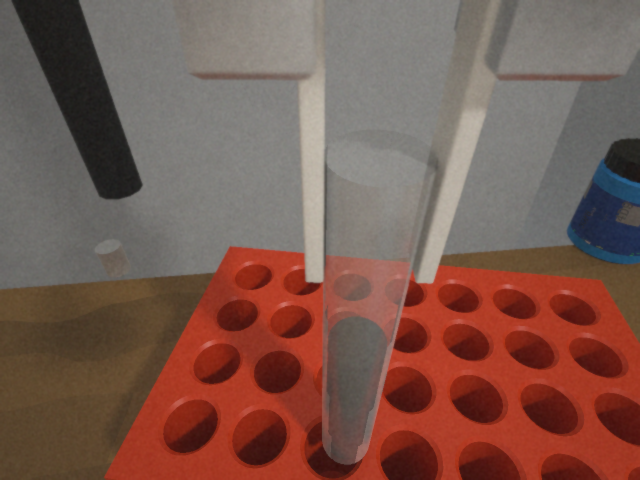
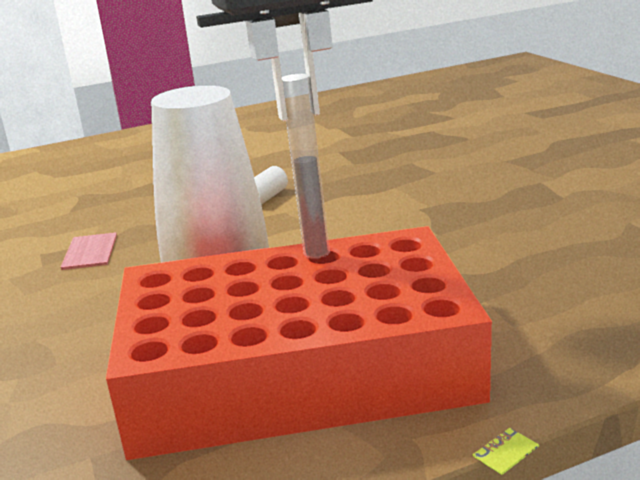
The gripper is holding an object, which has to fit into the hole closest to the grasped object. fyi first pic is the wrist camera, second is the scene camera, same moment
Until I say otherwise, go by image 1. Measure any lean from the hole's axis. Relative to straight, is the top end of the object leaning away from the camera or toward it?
It leans 4 degrees toward the camera.
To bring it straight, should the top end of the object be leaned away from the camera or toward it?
Lean it 4 degrees away from the camera.
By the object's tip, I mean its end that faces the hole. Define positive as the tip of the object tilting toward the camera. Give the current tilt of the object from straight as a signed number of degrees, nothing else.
-4
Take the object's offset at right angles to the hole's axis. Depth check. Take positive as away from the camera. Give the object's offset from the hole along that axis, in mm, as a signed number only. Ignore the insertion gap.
+1.4
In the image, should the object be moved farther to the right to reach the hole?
No
